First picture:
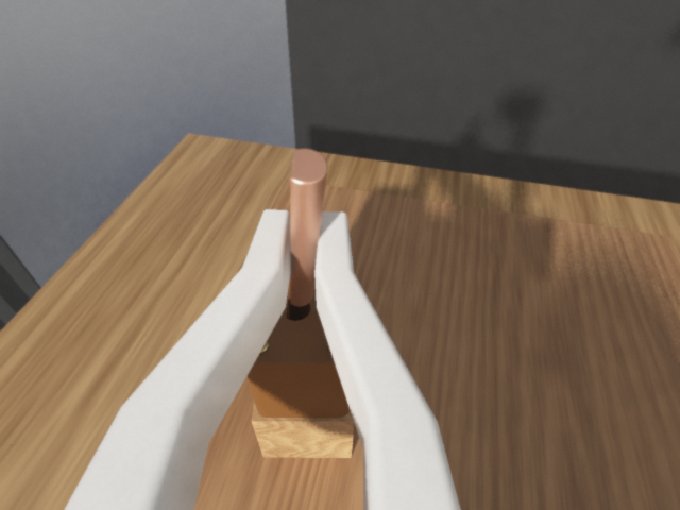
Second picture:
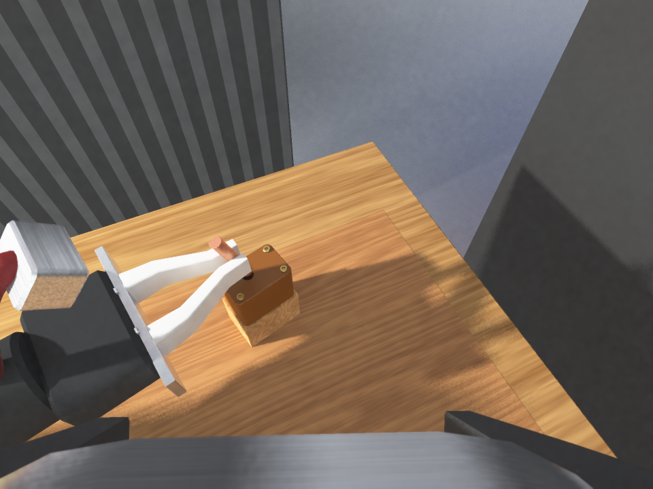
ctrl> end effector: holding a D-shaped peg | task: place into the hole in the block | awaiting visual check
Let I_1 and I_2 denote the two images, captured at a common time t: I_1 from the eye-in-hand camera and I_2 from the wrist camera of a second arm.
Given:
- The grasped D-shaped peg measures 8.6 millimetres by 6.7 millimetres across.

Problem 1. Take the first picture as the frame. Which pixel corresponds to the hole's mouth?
(296, 308)

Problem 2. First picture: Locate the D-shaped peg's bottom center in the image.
(299, 294)

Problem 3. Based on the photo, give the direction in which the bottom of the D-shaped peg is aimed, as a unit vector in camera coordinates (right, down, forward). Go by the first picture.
[-0.10, 0.47, 0.88]

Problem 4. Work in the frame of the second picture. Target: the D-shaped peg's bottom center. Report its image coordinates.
(246, 271)

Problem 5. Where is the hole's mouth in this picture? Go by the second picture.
(247, 274)

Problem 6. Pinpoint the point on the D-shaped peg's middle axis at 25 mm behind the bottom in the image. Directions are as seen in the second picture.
(235, 260)

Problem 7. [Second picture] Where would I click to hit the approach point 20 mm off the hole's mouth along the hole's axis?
(243, 260)

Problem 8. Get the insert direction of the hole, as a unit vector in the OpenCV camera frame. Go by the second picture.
[-0.01, 0.58, 0.82]

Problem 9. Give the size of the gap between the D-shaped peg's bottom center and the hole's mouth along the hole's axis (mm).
8.0

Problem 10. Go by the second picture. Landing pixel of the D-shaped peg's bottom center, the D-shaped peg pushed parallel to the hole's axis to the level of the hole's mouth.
(248, 276)

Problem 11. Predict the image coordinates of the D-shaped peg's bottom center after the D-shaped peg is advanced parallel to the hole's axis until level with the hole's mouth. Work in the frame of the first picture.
(300, 309)

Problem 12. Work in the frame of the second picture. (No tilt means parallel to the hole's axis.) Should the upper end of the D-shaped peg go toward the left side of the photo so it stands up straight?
No

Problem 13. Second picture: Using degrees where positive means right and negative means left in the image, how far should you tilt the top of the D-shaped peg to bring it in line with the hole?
13.1°

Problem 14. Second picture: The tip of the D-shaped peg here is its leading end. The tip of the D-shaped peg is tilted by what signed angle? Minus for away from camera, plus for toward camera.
-10.2°

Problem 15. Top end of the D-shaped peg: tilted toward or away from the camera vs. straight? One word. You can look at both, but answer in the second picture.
toward

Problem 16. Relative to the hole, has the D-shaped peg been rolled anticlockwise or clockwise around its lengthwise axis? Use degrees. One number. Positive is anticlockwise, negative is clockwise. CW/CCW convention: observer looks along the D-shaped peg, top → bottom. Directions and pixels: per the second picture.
-2.2

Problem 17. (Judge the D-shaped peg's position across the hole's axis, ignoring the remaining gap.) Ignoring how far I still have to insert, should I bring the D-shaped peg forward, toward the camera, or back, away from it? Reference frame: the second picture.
I should bring it back.

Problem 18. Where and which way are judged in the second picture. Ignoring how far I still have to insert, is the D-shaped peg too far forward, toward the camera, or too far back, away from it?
It's too far forward.

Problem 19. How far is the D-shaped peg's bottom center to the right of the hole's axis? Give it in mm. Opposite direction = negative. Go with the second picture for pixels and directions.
0.2
